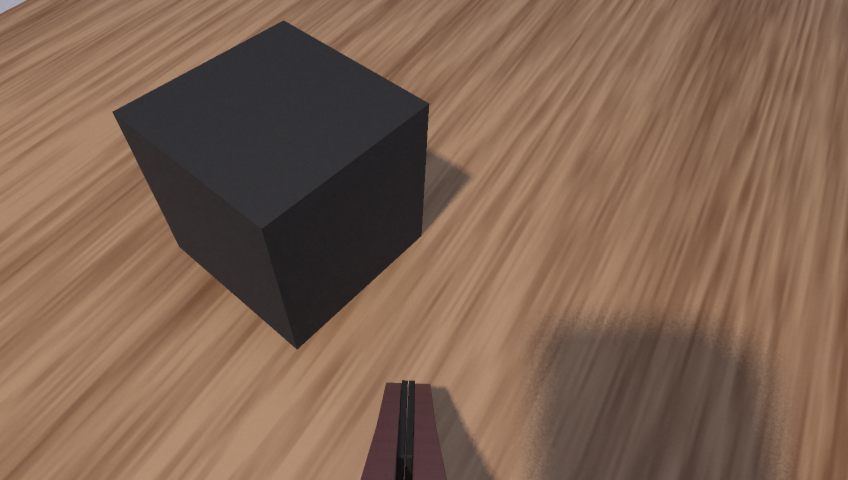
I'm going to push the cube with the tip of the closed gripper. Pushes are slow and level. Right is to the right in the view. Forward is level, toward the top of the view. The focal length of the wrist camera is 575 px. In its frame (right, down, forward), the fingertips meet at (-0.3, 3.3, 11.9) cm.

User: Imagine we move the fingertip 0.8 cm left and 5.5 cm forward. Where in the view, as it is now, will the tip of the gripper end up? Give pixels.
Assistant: (379, 200)

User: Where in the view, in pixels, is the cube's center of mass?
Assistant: (290, 183)

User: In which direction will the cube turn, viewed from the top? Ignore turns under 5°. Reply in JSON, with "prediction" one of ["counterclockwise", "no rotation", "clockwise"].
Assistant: {"prediction": "counterclockwise"}

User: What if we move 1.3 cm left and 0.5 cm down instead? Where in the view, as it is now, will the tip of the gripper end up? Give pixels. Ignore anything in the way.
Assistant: (347, 409)

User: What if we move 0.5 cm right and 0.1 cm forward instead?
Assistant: (432, 397)

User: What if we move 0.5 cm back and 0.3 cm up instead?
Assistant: (407, 422)
